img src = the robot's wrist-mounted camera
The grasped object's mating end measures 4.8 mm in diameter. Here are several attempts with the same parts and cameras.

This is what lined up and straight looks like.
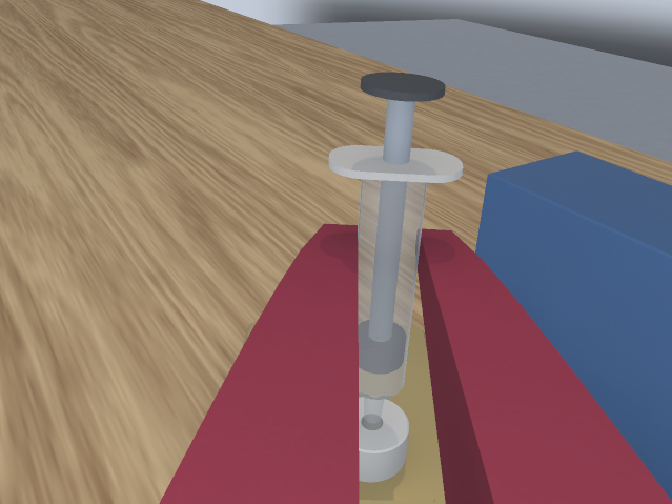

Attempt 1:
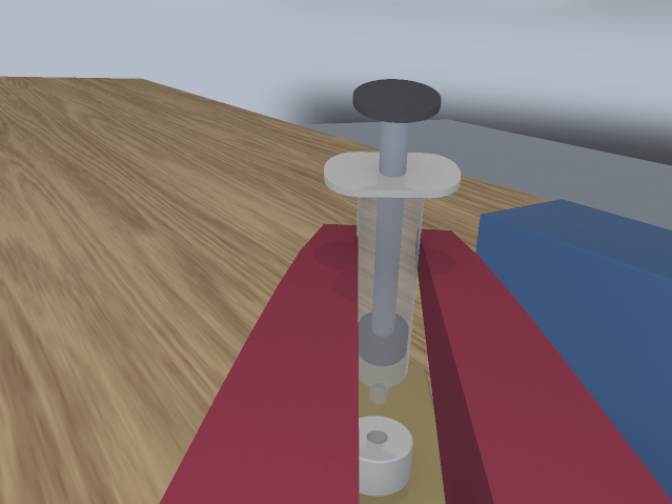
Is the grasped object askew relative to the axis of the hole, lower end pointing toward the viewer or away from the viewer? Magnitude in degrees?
18° away
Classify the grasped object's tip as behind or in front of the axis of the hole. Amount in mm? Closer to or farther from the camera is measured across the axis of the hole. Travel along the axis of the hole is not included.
2.8 mm behind
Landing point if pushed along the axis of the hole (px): (376, 429)

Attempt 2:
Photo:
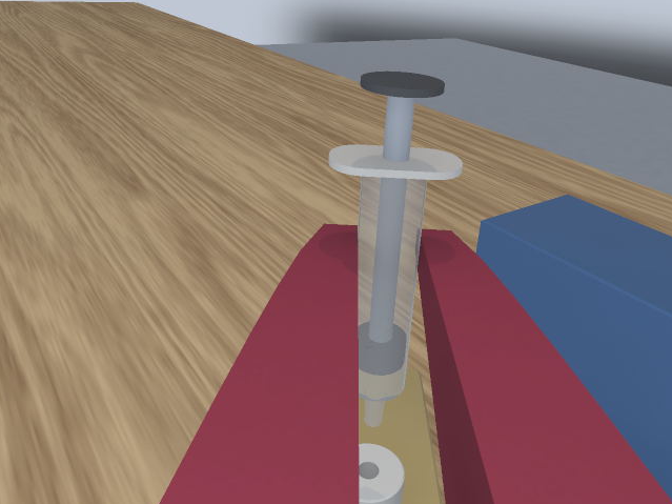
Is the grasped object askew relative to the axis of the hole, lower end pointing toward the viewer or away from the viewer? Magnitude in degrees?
0°
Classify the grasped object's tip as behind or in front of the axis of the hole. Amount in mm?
0.0 mm
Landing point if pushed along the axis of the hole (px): (368, 470)

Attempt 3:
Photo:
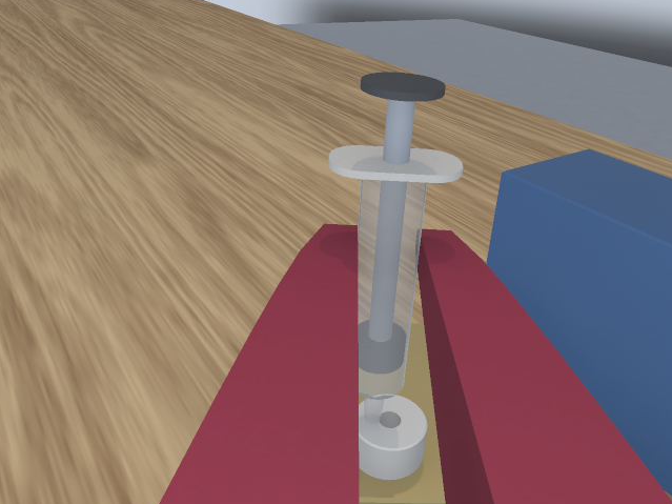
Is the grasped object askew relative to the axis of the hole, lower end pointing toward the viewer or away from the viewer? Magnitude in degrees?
0°
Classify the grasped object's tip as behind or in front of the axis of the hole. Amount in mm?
0.4 mm in front
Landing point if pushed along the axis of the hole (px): (372, 418)

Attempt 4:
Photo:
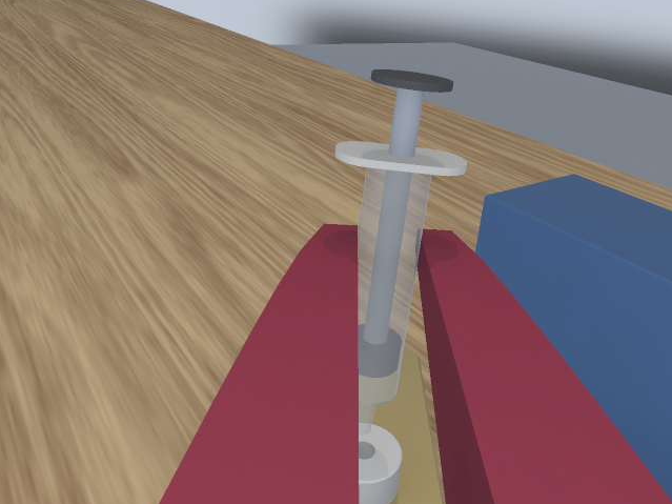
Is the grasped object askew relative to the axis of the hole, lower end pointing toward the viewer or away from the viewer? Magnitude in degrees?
4° toward
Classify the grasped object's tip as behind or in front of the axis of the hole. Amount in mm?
1.5 mm behind
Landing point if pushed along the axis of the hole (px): (360, 444)

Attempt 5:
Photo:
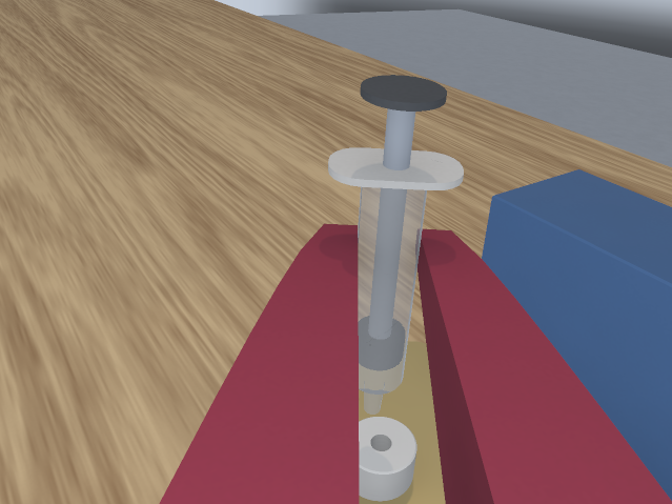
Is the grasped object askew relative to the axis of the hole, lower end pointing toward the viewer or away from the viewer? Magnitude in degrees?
3° away
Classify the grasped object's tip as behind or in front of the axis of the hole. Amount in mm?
0.9 mm behind
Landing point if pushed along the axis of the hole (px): (369, 438)

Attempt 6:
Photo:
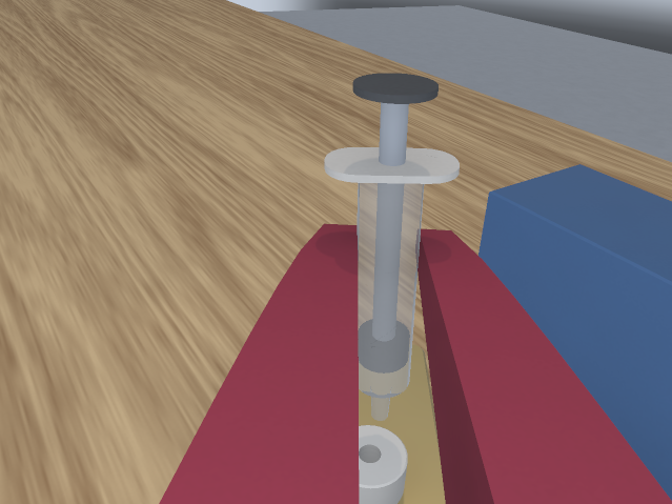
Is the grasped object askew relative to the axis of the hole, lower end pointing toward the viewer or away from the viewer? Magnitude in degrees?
0°
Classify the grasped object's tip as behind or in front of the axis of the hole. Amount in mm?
6.5 mm behind
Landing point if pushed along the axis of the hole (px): (378, 432)

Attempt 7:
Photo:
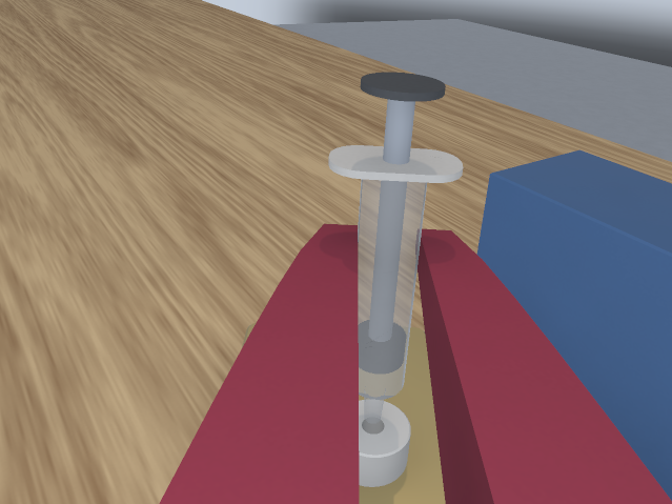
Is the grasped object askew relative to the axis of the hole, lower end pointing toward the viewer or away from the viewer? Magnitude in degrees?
0°
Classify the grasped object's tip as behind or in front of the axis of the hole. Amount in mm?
2.1 mm behind
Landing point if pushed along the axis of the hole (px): (372, 418)
